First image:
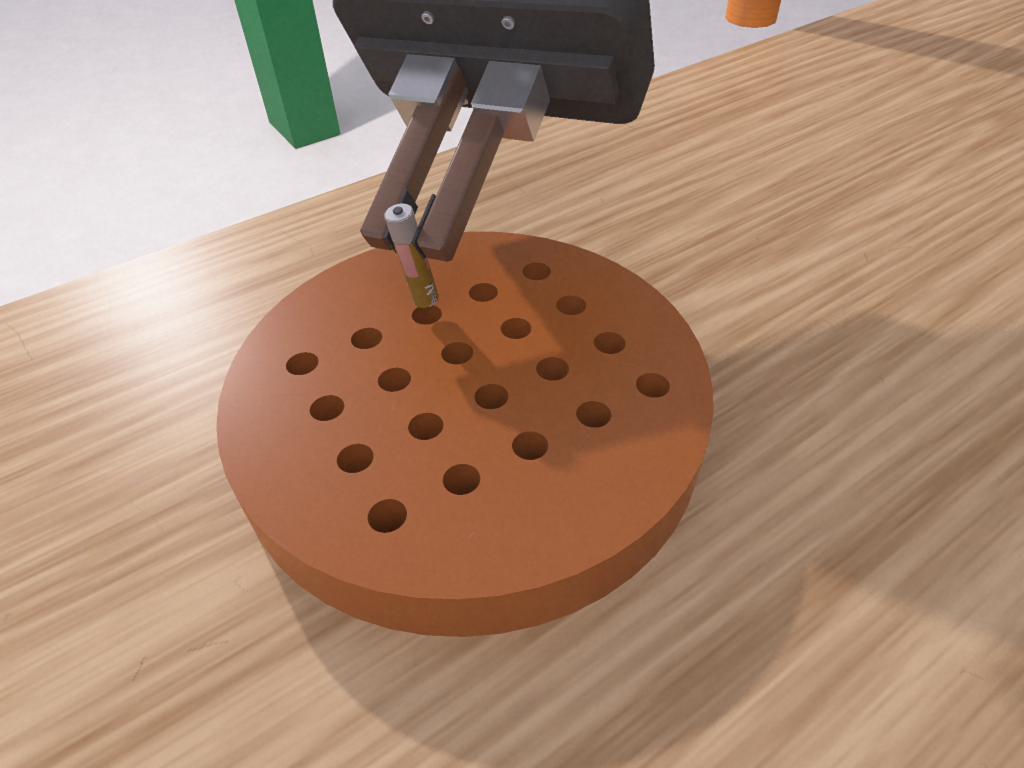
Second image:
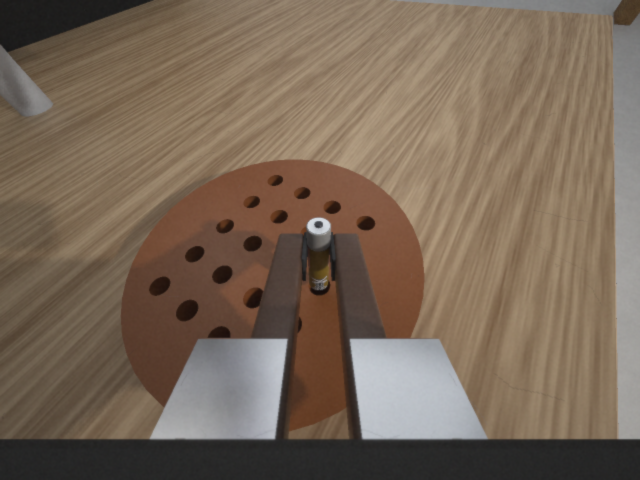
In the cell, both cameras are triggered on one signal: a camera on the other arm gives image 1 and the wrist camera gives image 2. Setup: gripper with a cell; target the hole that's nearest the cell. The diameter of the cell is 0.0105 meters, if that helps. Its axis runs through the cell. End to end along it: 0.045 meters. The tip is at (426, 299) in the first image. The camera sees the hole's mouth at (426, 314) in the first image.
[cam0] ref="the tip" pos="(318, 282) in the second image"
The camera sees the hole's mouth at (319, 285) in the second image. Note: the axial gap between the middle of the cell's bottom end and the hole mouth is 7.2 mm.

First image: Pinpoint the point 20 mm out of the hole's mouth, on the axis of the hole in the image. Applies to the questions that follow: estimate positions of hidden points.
(421, 276)

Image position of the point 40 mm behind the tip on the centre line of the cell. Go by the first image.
(401, 220)

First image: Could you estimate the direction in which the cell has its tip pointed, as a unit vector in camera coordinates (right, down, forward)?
[0.13, 0.61, 0.78]

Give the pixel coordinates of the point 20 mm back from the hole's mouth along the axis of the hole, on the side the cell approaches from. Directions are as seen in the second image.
(316, 269)

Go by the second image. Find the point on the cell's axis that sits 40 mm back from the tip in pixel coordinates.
(318, 232)

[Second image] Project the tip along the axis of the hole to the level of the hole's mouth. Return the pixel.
(319, 287)

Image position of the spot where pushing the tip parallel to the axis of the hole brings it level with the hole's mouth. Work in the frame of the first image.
(428, 312)

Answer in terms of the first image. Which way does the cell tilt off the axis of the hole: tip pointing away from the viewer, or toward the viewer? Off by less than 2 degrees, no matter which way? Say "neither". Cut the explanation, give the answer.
Away

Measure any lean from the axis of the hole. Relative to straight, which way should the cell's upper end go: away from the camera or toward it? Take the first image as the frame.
Its upper end should go away from the camera.

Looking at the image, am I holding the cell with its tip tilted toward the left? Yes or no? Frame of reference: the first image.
No

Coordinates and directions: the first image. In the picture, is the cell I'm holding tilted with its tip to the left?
No

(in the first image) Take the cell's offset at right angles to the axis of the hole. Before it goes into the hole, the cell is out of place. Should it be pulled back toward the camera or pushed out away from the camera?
Pulled back

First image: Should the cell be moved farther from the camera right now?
No
